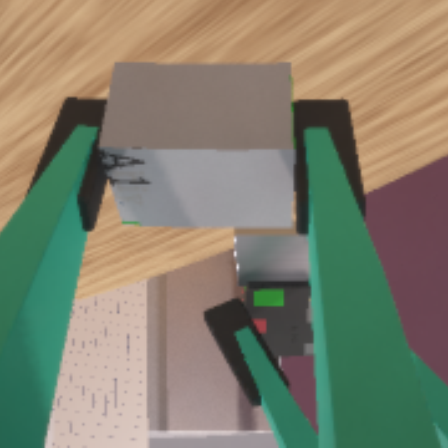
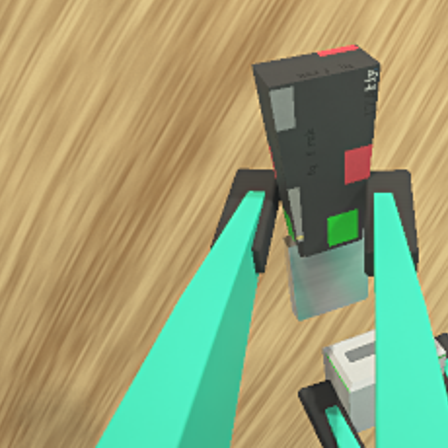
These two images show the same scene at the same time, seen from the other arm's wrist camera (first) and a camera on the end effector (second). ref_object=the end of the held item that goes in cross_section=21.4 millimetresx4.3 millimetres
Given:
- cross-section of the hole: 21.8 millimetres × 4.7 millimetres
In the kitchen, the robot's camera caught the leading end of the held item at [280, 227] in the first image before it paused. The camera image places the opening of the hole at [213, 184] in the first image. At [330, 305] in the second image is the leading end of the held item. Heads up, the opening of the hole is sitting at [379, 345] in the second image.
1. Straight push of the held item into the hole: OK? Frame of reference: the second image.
No. Shift the held item 13.6 mm right and 3.0 mm farther from the camera. Then guide it straight in.
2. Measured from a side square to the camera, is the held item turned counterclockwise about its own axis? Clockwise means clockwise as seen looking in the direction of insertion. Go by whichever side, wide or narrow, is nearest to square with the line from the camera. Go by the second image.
yes
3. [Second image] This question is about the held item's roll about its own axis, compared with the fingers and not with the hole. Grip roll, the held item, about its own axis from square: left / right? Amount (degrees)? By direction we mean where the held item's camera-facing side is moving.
27 deg right
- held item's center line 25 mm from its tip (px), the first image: [279, 273]
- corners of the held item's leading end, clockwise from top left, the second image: [293, 311], [360, 289], [367, 298], [299, 321]
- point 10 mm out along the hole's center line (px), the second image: [379, 325]
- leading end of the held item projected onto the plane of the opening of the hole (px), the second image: [334, 354]
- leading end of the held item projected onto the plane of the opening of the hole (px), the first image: [280, 172]
